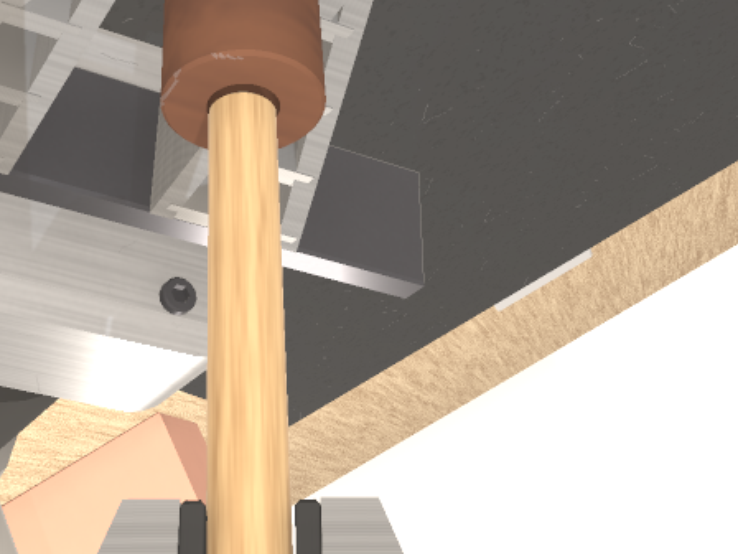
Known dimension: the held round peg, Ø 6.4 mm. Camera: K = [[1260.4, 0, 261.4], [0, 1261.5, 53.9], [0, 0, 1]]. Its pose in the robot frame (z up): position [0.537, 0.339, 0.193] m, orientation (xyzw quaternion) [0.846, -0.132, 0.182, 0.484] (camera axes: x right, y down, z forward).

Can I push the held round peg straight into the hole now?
Yes. It's lined up and straight, so slide it straight in.

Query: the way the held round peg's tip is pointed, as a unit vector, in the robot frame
[0.40, -0.20, -0.90]

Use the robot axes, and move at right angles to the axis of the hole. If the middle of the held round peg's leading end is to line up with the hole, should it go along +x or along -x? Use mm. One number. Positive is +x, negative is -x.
0.1

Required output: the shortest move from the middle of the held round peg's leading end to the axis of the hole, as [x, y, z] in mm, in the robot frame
[0.1, -0.1, 0.1]

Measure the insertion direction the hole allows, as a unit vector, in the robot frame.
[0.40, -0.20, -0.90]

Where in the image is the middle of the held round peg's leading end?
(242, 108)

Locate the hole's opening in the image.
(243, 107)

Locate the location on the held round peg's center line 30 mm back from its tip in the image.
(247, 400)

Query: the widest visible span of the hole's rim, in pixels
74 px

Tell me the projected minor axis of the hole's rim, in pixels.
46 px

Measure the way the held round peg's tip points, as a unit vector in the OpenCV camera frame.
[-0.02, -0.75, 0.66]

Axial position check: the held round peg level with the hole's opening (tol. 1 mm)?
Yes

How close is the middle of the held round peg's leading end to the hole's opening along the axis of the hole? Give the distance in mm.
0.2 mm

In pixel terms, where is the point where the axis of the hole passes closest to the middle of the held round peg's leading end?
(243, 108)

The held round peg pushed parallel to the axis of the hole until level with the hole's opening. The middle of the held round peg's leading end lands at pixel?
(242, 106)

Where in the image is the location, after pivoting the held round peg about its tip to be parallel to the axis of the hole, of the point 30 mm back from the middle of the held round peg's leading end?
(247, 400)
